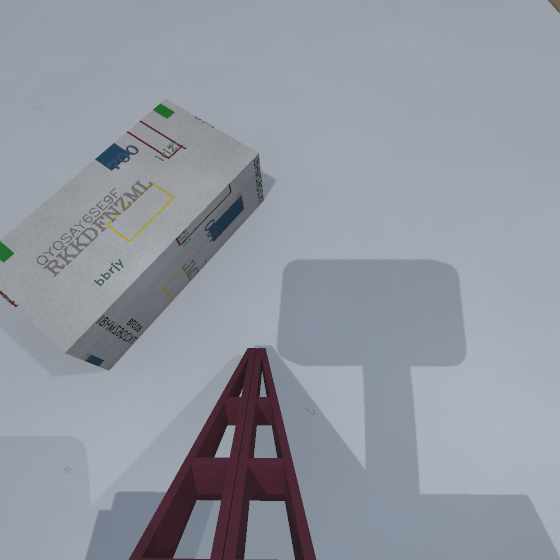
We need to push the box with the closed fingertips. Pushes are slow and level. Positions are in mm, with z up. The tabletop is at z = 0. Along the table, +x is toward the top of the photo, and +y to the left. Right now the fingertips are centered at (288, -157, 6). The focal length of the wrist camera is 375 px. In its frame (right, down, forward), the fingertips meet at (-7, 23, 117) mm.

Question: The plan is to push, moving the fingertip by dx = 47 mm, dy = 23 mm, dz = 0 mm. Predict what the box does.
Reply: It slides, and turns counterclockwise by about 15° (seen from above).

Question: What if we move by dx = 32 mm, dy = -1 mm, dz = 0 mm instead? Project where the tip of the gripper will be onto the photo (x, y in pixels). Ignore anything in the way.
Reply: (262, 261)

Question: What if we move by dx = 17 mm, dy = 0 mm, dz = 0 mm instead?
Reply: (258, 302)
